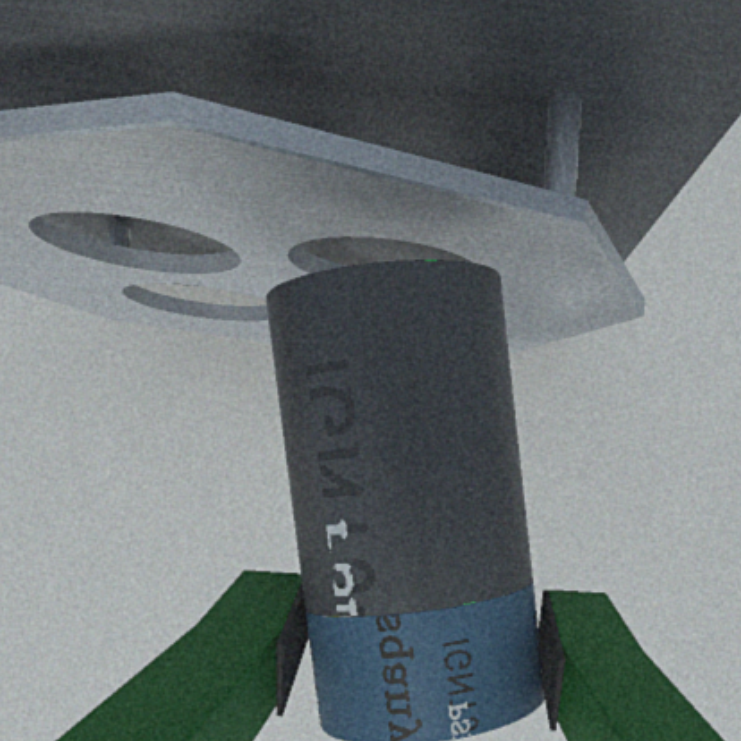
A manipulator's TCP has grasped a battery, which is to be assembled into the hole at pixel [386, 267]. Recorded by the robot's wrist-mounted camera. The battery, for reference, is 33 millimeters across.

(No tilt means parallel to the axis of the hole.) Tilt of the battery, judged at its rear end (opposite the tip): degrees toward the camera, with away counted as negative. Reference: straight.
-2°

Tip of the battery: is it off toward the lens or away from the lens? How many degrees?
Toward the lens, 2°

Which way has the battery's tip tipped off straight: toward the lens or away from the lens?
Toward the lens, by 2°.

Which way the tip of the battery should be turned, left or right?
It should be turned to the right.

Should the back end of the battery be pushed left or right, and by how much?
Left, 11°

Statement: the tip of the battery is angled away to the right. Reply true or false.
false

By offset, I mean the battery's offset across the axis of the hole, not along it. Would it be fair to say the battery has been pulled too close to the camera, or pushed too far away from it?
pulled
